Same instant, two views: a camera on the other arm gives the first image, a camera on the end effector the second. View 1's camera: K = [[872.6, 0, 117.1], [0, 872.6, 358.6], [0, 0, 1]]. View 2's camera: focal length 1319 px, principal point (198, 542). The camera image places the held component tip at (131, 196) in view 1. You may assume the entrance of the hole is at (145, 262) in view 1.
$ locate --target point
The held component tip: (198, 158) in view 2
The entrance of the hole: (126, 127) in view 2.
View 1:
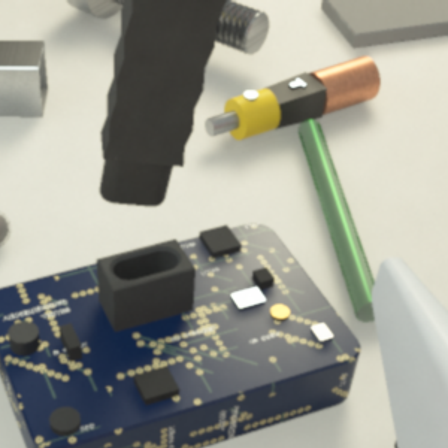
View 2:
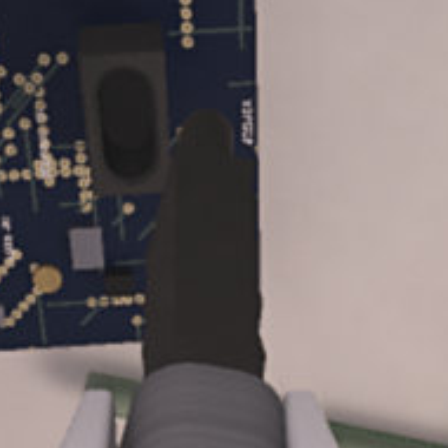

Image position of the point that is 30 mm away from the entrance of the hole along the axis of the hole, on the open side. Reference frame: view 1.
(145, 159)

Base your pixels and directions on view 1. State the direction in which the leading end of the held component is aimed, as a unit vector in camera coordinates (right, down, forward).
[-0.16, 0.67, 0.73]

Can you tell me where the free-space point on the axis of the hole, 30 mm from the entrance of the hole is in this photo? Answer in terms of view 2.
(129, 210)

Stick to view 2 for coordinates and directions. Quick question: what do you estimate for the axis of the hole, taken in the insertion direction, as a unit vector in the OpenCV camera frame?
[-0.05, -0.61, 0.79]

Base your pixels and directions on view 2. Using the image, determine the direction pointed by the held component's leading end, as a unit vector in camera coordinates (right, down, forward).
[0.00, -0.74, 0.67]

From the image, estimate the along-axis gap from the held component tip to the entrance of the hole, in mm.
13

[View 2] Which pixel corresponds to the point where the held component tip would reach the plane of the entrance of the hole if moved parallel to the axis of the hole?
(193, 124)

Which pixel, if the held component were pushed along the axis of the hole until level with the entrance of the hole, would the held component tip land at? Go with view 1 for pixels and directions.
(132, 238)

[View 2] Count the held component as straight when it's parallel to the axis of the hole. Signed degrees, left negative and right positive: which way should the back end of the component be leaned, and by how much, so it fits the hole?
+4°

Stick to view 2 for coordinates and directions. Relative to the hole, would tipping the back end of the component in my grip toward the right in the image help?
Yes

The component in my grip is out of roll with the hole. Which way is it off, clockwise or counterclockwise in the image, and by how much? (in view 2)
Clockwise, by 16°.

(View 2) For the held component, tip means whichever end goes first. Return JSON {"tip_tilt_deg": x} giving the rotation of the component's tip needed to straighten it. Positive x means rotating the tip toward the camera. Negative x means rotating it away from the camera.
{"tip_tilt_deg": -10}

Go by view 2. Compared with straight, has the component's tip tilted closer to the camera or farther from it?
Closer to the camera.

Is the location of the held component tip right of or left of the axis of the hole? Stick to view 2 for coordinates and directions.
right

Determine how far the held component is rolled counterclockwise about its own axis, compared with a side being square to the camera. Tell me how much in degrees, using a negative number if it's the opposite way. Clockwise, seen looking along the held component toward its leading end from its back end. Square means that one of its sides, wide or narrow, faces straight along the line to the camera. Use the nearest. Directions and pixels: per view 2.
-14

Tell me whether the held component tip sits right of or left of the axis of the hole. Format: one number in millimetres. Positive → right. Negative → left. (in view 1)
-3

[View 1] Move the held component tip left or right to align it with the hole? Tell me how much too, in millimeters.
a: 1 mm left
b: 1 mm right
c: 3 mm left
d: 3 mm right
d
